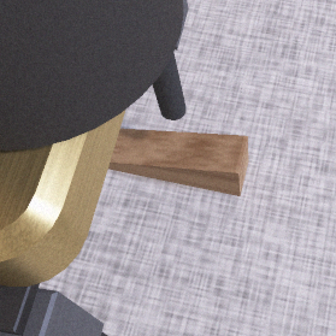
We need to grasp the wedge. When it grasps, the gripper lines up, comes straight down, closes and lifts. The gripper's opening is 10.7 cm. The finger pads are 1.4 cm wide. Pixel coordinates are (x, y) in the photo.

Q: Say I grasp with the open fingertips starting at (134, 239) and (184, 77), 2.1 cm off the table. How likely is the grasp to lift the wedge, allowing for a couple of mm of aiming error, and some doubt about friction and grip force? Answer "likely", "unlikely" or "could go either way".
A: could go either way
